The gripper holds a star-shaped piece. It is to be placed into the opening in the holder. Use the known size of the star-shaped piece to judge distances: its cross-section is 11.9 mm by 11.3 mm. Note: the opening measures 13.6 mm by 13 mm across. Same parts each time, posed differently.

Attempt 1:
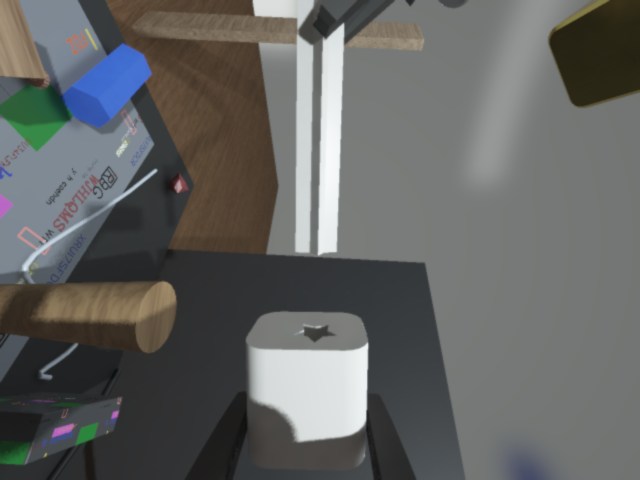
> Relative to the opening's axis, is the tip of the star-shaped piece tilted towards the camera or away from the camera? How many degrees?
Away, 4°

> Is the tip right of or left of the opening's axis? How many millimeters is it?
0 mm

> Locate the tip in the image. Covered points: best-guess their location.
(315, 250)

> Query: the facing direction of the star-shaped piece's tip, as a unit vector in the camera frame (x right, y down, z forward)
[-0.02, 0.98, 0.18]

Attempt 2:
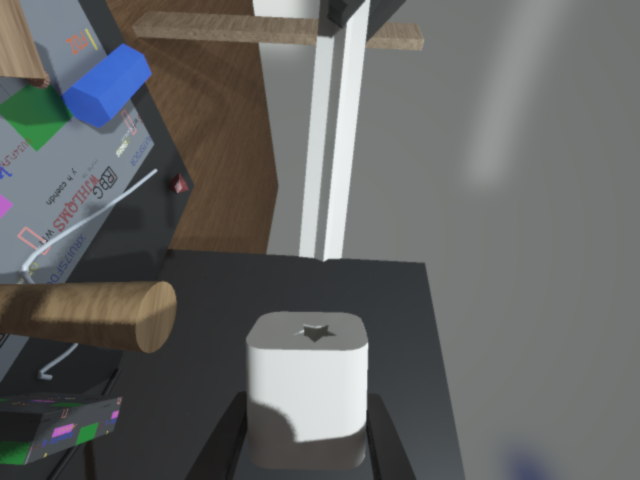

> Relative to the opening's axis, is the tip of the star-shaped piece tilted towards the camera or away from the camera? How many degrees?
Away, 5°

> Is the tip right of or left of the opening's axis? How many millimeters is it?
Right, 1 mm

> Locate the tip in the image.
(319, 255)

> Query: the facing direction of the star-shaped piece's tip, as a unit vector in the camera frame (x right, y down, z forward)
[-0.09, 0.98, 0.19]

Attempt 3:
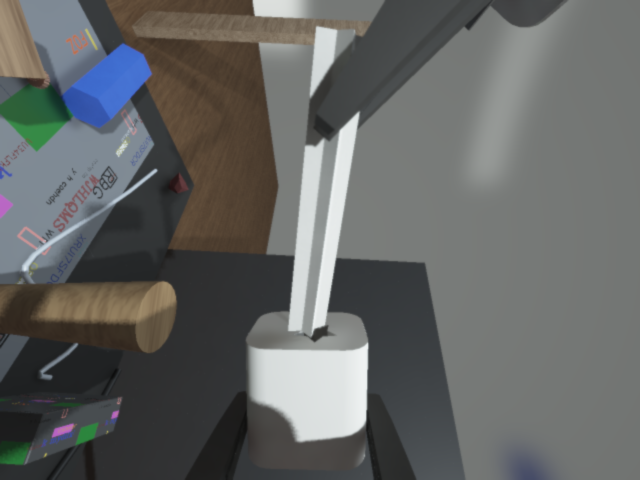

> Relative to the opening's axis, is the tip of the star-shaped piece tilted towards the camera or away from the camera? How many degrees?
Away, 19°

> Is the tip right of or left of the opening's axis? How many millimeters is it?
Left, 3 mm

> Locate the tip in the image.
(305, 323)

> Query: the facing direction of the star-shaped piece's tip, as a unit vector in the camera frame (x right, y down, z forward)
[-0.12, 0.90, 0.42]

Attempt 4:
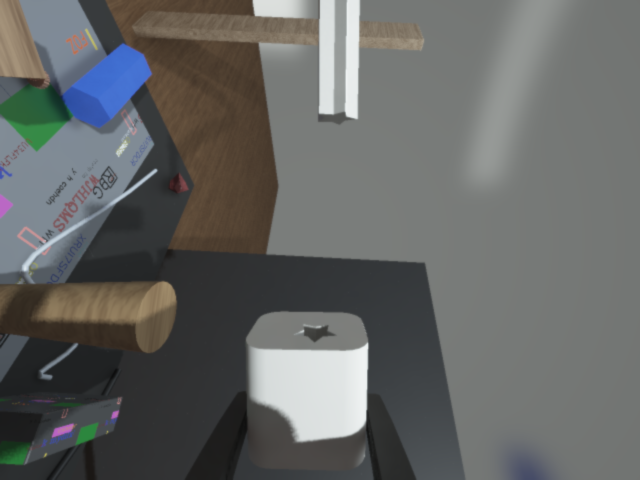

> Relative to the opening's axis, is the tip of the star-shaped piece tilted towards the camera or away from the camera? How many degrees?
0°

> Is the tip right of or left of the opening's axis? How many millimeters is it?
Right, 6 mm

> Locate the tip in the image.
(335, 118)

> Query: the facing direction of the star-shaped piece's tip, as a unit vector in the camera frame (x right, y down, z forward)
[-0.01, 0.99, 0.10]

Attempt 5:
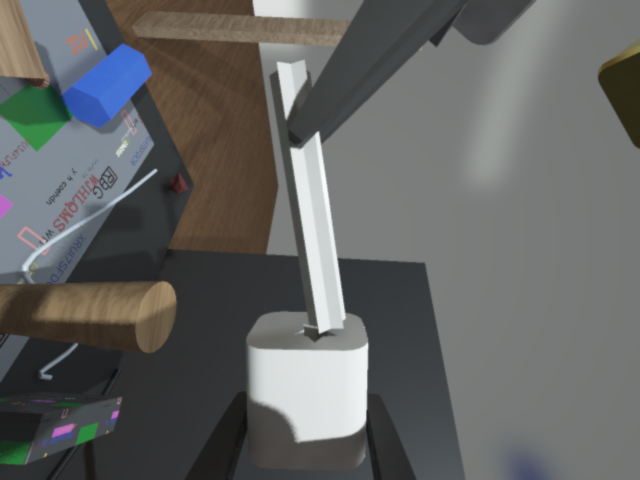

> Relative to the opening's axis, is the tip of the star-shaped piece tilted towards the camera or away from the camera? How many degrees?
Away, 1°

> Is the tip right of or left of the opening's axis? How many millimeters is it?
Right, 4 mm

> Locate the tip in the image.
(328, 324)

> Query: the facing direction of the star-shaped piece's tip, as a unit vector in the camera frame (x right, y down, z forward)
[0.15, 0.98, 0.11]

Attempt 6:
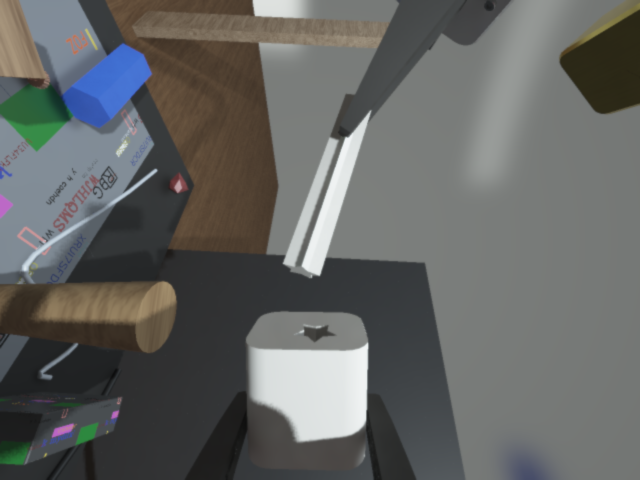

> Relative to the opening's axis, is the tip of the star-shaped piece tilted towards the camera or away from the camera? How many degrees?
Towards, 27°

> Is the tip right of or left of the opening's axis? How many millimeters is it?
Left, 5 mm

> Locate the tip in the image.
(301, 271)

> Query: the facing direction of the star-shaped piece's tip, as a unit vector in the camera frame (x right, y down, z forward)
[-0.29, 0.89, -0.36]

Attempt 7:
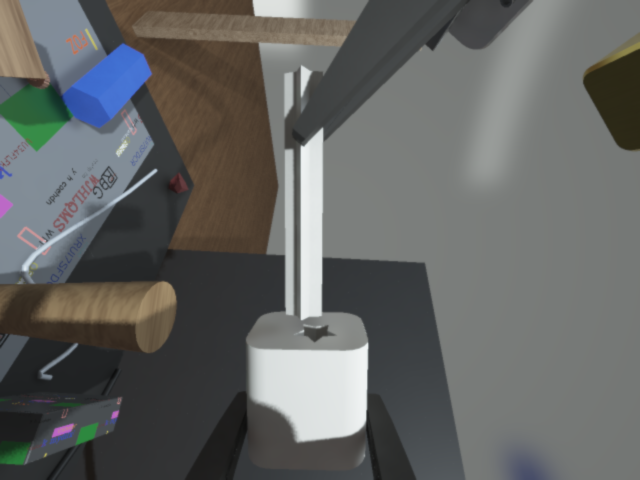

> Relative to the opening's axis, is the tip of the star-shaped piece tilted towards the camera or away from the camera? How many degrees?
0°

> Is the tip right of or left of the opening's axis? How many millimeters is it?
Left, 4 mm

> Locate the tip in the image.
(304, 313)

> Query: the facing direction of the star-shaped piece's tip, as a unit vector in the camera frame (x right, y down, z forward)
[-0.01, 0.99, 0.10]

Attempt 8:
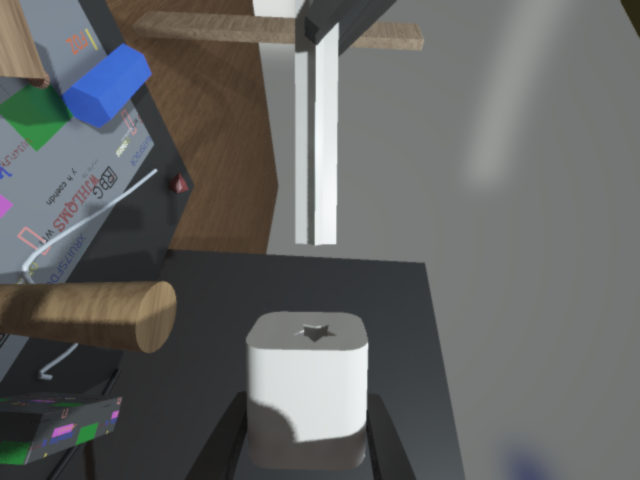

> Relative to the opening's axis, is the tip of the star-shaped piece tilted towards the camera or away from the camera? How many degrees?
0°

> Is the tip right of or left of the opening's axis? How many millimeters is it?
0 mm

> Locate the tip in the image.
(315, 242)

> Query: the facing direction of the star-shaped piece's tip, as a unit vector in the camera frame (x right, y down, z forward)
[-0.01, 0.99, 0.10]
